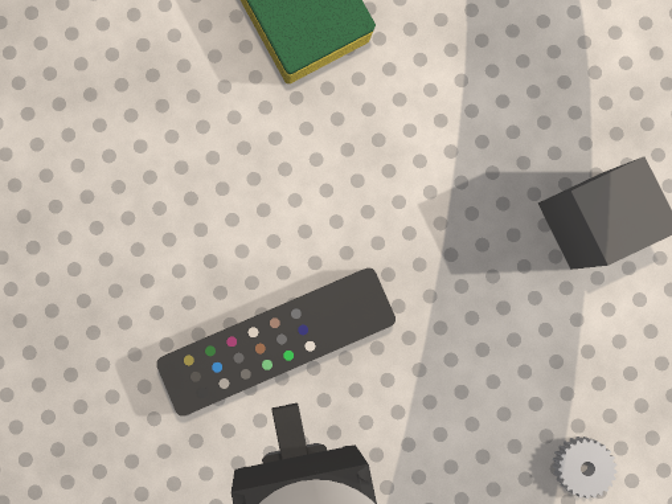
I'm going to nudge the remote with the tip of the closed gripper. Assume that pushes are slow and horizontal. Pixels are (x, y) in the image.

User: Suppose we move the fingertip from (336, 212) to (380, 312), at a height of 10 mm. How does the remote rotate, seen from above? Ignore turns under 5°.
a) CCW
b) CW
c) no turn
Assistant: b
